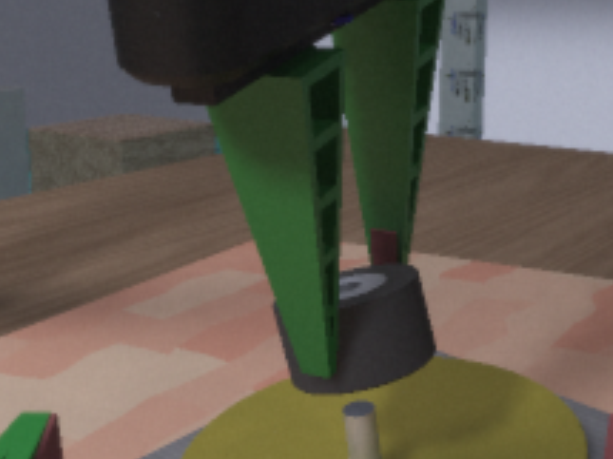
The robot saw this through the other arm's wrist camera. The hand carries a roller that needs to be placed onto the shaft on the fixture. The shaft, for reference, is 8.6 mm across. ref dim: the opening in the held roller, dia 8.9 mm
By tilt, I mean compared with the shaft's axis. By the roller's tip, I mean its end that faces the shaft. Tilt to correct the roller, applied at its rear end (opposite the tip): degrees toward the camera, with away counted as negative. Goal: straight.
9°

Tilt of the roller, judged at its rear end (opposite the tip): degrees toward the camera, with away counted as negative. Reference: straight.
-9°

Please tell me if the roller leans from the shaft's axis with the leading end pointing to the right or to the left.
Right

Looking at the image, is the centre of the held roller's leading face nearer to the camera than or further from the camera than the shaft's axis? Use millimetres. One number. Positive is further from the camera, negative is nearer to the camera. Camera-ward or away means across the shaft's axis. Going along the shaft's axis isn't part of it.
-2

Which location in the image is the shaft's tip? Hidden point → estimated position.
(358, 408)

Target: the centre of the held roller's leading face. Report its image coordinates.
(364, 366)

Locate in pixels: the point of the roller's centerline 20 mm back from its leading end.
(346, 293)

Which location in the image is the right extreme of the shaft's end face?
(374, 406)

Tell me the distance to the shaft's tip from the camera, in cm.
30.0 cm

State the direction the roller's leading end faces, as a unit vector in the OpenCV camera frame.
[0.24, 0.95, 0.20]

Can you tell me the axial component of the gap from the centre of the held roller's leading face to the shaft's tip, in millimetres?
13 mm

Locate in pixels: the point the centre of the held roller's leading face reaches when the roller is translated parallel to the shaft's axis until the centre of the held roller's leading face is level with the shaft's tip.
(370, 410)

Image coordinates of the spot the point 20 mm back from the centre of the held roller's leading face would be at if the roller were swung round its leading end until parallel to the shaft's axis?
(354, 296)

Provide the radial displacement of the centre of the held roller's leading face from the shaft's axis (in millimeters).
4 mm
